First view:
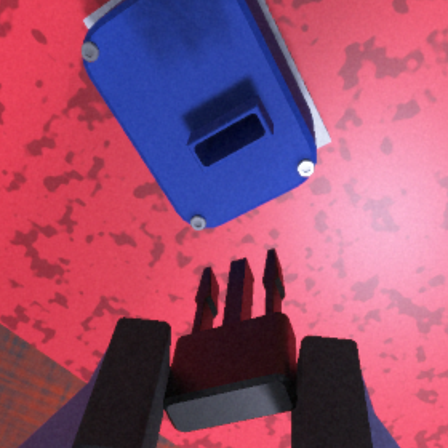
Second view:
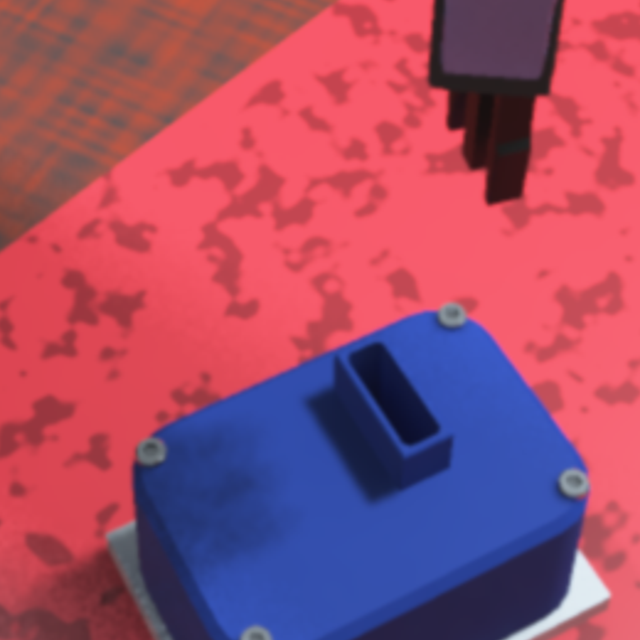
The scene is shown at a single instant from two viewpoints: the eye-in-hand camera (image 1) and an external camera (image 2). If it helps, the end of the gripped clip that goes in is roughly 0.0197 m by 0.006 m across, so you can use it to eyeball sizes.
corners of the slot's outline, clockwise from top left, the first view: (191, 147), (255, 111), (267, 134), (204, 168)
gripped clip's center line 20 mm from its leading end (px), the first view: (237, 315)
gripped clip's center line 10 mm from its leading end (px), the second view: (488, 117)
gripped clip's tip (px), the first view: (242, 268)
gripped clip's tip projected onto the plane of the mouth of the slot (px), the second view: (460, 361)
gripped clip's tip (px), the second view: (483, 160)

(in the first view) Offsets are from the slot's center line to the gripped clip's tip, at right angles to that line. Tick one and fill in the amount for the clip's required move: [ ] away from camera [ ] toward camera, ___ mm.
Toward camera, 11.0 mm

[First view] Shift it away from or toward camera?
Toward
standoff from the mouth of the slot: 54.1 mm

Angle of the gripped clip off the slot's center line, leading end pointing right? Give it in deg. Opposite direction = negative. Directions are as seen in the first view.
0
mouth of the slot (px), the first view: (229, 140)
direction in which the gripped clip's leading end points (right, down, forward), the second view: [0.01, 0.73, 0.68]
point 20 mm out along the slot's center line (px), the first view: (224, 166)
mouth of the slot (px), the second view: (393, 392)

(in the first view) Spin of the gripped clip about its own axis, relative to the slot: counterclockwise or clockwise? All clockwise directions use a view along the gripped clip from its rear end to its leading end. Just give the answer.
clockwise

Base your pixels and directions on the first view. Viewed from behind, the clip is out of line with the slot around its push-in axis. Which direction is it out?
Clockwise

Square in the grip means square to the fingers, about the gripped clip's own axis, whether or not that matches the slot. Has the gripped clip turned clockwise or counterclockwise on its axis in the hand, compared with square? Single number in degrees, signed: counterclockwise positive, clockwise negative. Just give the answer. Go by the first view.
24
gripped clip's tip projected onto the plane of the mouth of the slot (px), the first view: (251, 180)
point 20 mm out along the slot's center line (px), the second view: (398, 324)
